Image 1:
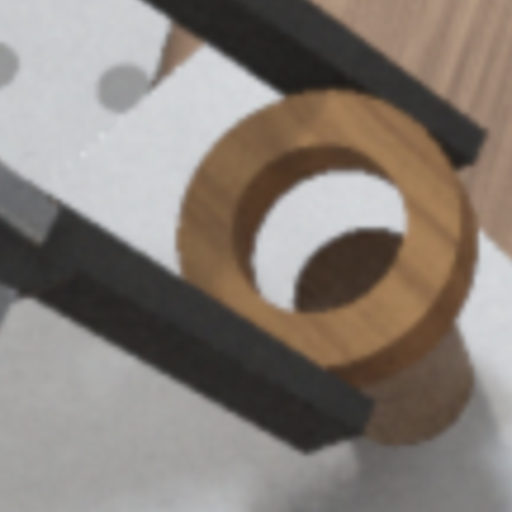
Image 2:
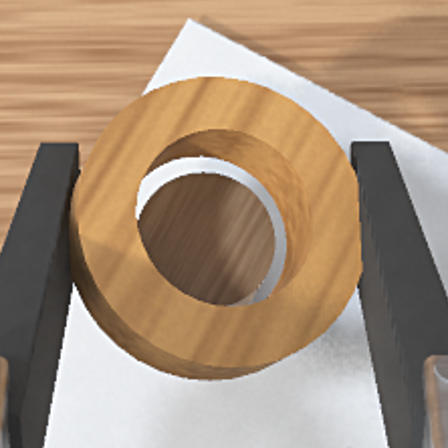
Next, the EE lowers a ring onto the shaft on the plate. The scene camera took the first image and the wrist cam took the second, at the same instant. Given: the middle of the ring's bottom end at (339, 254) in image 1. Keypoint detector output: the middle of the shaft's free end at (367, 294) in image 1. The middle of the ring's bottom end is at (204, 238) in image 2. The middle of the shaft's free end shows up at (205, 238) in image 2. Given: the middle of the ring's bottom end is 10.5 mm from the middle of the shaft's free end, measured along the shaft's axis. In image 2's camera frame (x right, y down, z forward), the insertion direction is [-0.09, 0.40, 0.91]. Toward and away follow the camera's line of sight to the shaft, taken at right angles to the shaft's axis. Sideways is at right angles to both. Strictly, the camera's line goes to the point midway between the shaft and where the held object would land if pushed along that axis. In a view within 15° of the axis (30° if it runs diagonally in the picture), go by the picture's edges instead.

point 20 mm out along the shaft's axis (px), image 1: (343, 239)
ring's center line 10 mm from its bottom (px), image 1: (323, 234)
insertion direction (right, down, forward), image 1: [0.03, 0.39, 0.92]
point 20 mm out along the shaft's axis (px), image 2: (219, 200)
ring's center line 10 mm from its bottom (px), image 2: (220, 221)
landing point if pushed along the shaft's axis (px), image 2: (198, 256)
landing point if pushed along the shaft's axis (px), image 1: (351, 283)
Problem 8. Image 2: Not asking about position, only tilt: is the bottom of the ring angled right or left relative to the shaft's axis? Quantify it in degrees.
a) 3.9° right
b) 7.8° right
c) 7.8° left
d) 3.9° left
c
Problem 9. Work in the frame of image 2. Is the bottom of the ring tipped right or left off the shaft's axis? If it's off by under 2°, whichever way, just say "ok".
left
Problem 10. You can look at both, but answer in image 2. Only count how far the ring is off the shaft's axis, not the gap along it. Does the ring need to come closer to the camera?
No.
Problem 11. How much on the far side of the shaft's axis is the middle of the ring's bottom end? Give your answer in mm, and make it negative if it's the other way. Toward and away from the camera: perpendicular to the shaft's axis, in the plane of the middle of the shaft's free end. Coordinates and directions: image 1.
2.8
